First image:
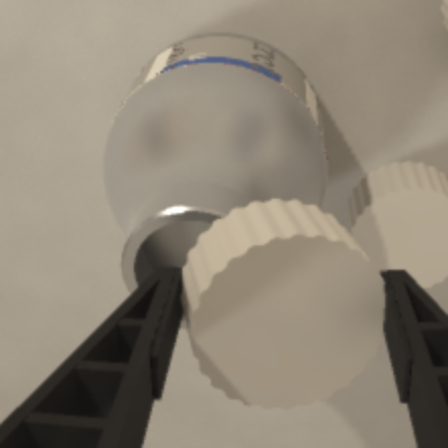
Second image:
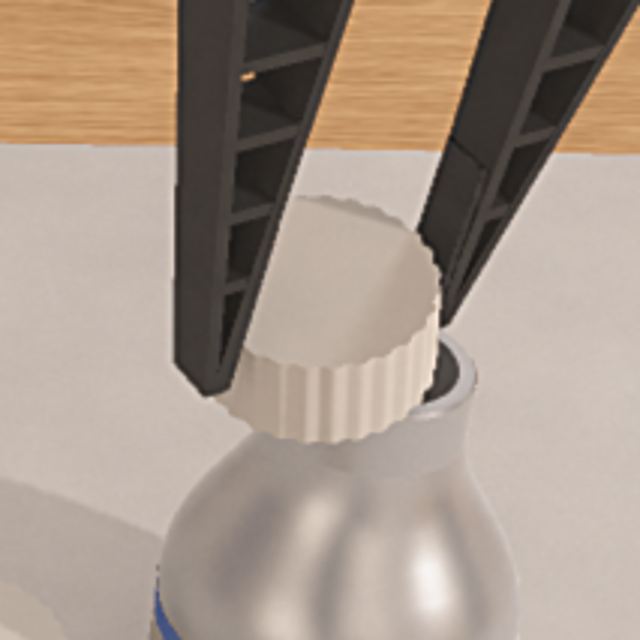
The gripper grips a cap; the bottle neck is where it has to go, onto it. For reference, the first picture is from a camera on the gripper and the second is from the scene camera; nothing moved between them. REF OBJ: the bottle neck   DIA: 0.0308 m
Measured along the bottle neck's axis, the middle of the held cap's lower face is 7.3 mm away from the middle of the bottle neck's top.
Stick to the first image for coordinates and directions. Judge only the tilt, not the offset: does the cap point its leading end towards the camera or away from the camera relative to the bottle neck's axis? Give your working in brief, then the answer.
Leading end at [271, 284]
10 mm back along its center line: [284, 309]
If it were straight, that would be at [270, 316]
The difference has a component of 6.9 px towards the camera
At about 4.38 px/mm, that's 6.9 / 4.38 = 1.6 mm
Its tail end leans asin(1.6 / 10) = 9° that way, so its leading end points away from the camera
So: away

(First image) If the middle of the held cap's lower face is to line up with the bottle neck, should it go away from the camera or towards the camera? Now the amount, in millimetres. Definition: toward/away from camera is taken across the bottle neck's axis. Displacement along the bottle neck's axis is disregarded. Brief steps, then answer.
The first image: leading end at [271, 284], bottle neck at [195, 274]
The second image: leading end at [315, 354], bottle neck at [376, 359]
Let g be the gap along the axis, d the offset away from the first image's camera, and s the offset to the right in the first image
s ≈ 15.0 mm
In the first image it looks -0.6 mm out along the axis: 0.58 g + 0.81 d - 0.07 s = -0.6
In the second image it looks -0.8 mm out along the axis: 0.84 g + 0.43 d - 0.33 s = -0.8
Solving: g = 7.4 mm, d = -4.7 mm
So: away, 4.7 mm

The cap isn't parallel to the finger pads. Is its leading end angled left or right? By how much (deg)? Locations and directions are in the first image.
left, 14°

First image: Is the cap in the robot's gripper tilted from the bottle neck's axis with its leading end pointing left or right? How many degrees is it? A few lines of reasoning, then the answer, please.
Leading end at [271, 284]
10 mm back along its center line: [284, 309]
If it were straight, that would be at [270, 316]
The difference has a component of 12.4 px right
At about 5.59 px/mm, that's 12.4 / 5.59 = 2.2 mm
Its tail end leans asin(2.2 / 10) = 13° that way, so its leading end points left
So: left, 13°

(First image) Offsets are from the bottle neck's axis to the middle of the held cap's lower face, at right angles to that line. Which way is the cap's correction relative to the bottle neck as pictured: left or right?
Left

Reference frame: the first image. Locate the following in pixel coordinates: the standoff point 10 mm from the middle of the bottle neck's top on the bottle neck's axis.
[190, 303]

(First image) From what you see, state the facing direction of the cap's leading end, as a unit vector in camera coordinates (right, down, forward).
[-0.25, -0.25, 0.94]

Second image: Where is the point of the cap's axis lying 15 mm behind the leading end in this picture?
[316, 285]

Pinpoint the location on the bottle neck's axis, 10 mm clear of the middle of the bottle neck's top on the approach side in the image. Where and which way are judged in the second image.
[385, 305]

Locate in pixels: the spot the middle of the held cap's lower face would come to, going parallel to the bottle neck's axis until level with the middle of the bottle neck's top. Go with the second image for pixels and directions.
[308, 394]

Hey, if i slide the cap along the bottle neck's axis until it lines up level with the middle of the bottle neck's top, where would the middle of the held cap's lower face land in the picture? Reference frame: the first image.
[272, 263]
